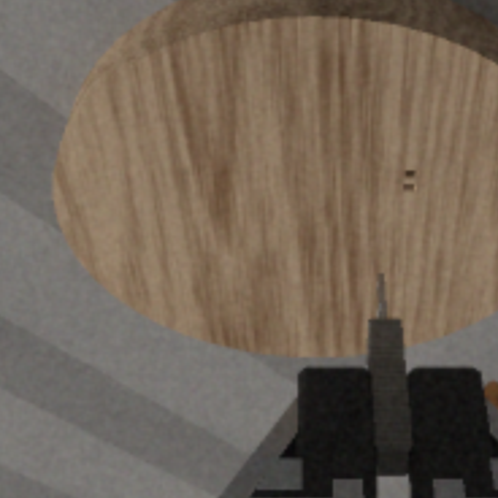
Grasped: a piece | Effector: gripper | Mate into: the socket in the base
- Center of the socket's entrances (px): x=410, y=181
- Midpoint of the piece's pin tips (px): x=380, y=281
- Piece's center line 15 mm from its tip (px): x=388, y=410
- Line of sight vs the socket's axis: 49.6 degrees
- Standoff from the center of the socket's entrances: 12 mm
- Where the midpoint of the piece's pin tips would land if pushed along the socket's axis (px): x=375, y=201
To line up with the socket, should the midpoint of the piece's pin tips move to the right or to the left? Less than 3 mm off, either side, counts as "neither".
Right
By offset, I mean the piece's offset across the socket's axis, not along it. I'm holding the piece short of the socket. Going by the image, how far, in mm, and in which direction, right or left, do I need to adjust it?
5 mm, right
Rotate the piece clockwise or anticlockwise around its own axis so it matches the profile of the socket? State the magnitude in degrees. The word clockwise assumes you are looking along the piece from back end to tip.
Hard to tell from this view: probably between 8.0 degrees clockwise and 28.0 degrees anticlockwise. I'd look again from closer, or from another side.
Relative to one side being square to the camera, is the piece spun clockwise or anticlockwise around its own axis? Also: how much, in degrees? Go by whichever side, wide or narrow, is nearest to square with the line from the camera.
Unclear from this view: probably between 10.0 degrees clockwise and 26.0 degrees anticlockwise. A closer look or another angle would help.
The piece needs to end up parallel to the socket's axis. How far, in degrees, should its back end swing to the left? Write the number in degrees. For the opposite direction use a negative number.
0.1
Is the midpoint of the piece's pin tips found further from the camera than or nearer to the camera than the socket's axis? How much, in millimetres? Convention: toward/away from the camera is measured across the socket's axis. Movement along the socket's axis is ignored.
Further, 3 mm
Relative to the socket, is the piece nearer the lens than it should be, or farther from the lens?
Farther
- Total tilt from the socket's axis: 0.1 degrees
